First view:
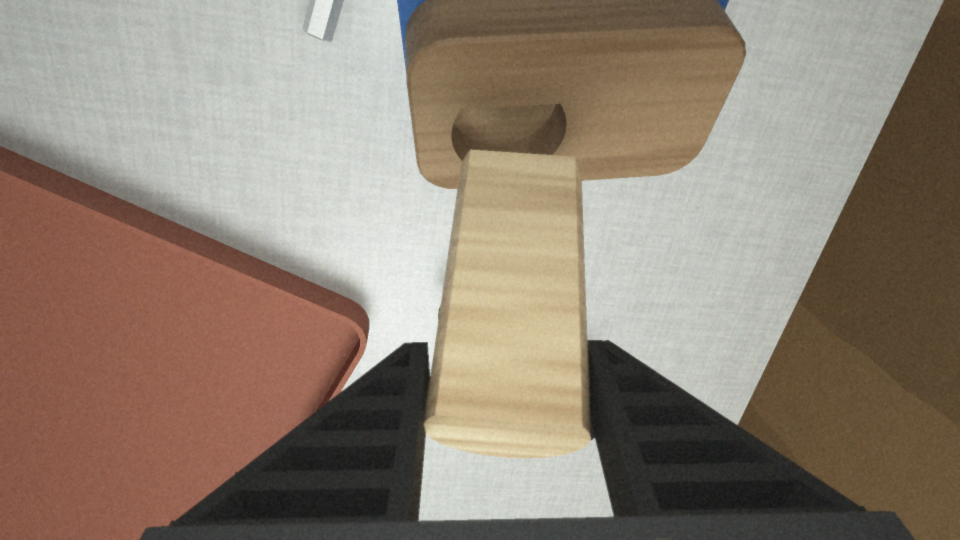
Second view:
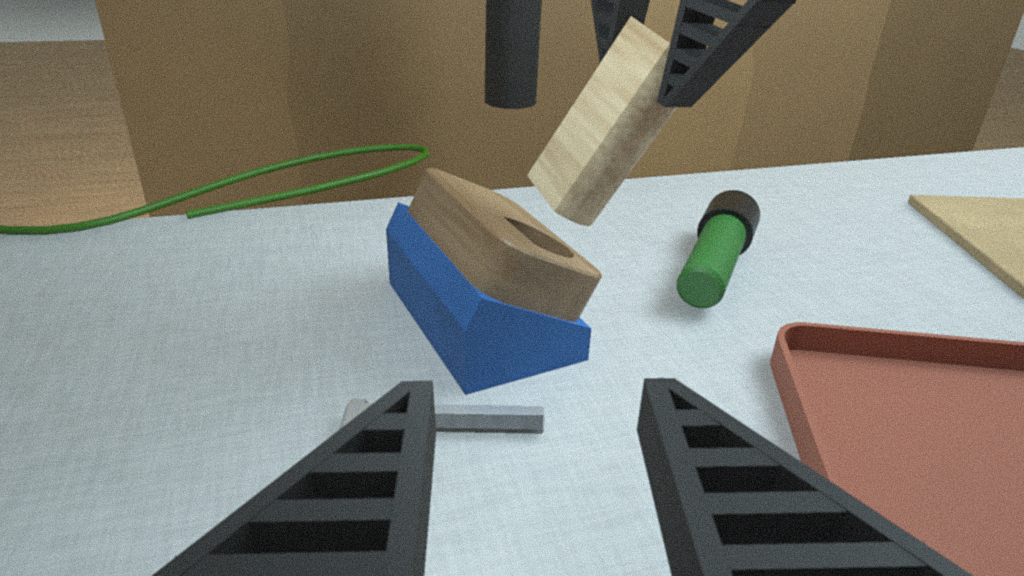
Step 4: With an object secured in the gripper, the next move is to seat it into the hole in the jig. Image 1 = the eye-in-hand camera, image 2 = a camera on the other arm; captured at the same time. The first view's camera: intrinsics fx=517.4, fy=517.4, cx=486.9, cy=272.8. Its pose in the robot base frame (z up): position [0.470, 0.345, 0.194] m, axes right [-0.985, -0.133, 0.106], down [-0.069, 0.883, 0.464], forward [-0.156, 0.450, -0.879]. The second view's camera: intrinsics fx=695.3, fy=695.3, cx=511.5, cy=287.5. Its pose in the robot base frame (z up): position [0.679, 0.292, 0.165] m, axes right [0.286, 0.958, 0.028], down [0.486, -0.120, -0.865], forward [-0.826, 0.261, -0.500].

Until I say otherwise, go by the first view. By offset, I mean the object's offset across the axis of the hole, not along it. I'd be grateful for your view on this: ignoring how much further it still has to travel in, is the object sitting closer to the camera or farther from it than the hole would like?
farther

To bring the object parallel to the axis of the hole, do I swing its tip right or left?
left

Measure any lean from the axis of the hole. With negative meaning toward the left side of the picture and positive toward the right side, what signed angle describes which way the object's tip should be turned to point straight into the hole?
-11°
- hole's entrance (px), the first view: [509, 133]
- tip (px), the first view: [520, 178]
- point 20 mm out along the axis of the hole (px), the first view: [519, 184]
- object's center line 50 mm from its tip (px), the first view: [511, 344]
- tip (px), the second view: [557, 200]
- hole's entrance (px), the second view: [537, 237]
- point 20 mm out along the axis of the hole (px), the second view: [560, 192]
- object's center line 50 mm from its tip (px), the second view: [633, 90]
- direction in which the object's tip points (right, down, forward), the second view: [-0.53, 0.76, 0.39]
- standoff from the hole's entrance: 16.5 mm
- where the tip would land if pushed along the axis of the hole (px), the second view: [538, 237]
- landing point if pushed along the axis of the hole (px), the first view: [511, 137]
